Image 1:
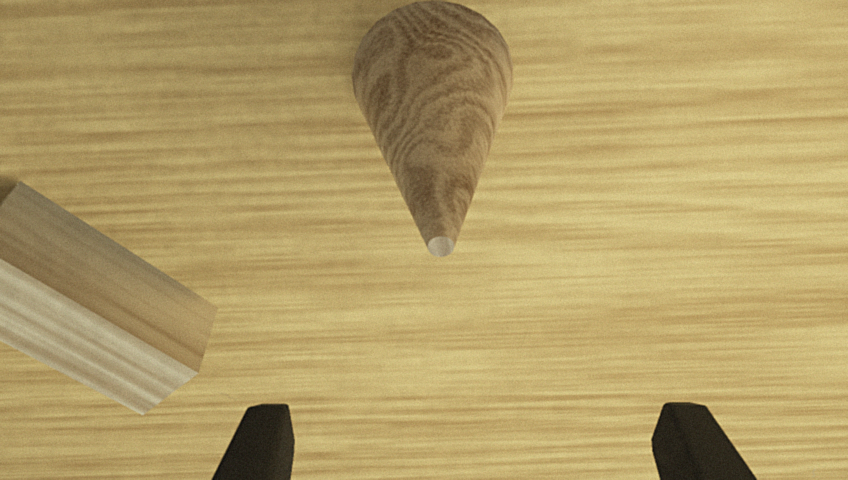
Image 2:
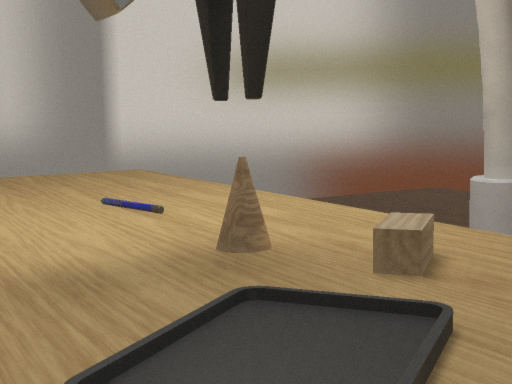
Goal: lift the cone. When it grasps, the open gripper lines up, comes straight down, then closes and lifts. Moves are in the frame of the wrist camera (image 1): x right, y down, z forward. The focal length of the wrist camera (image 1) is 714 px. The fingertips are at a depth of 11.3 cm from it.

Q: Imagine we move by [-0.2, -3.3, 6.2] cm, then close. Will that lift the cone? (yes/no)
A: no

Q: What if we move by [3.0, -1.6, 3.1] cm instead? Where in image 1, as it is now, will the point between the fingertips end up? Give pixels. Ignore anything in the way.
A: [611, 306]

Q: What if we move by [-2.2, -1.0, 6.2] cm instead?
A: [368, 318]
